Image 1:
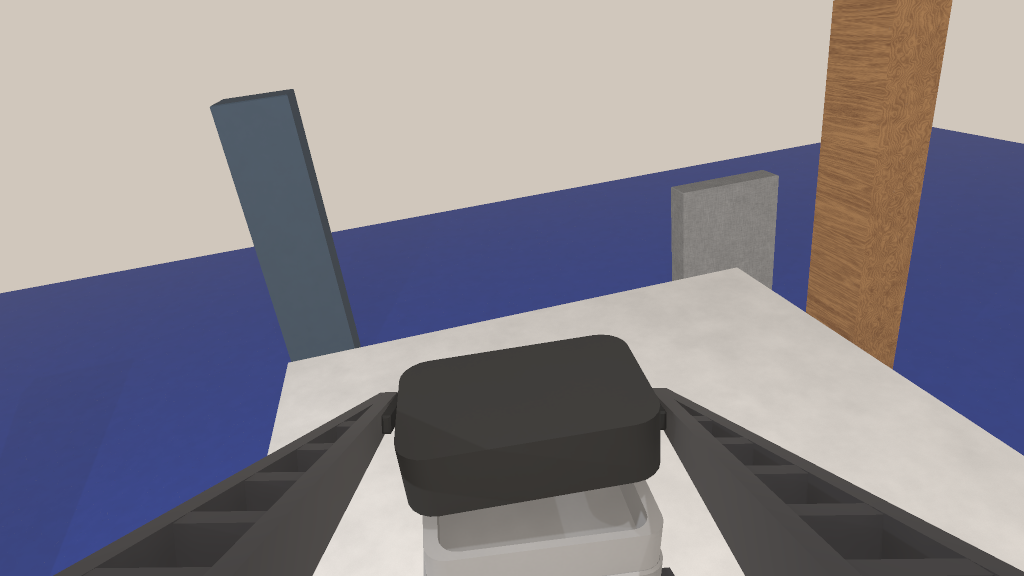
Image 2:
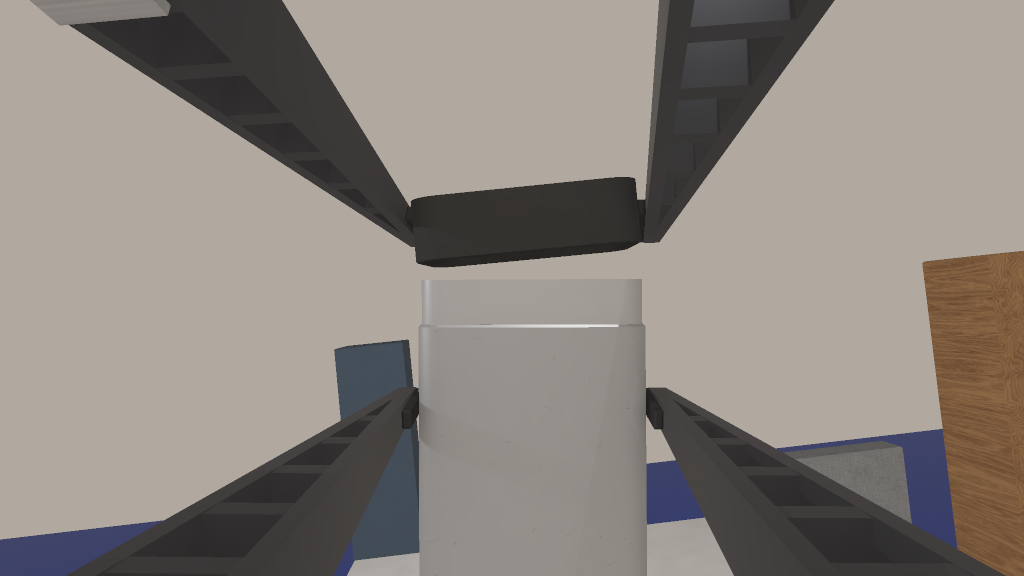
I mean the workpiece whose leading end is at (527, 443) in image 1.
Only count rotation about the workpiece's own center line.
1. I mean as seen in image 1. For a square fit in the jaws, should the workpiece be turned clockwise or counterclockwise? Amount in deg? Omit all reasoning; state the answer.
Clockwise, 7°

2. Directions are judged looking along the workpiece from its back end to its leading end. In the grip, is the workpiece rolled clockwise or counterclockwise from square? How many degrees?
Counterclockwise, 7°

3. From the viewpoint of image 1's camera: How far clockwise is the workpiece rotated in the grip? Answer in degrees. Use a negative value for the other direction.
-7
